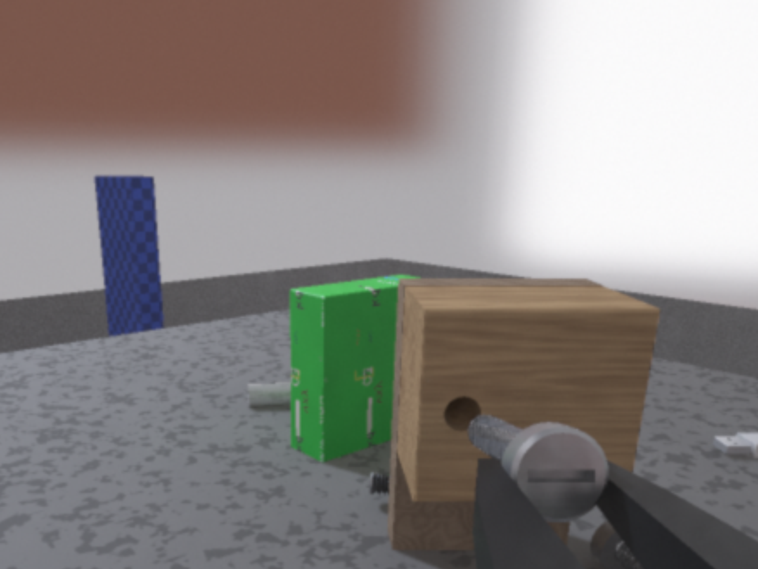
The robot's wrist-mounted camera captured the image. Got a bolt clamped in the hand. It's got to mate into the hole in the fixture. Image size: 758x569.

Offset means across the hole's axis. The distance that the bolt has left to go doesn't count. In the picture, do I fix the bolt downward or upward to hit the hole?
Fix it upward in the picture.

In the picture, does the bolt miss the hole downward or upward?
It misses downward in the picture.

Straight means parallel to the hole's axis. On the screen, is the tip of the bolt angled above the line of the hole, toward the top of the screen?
No

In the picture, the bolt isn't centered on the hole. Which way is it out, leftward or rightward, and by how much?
Rightward, 4.6 mm

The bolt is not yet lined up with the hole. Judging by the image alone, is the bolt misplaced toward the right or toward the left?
Toward the right
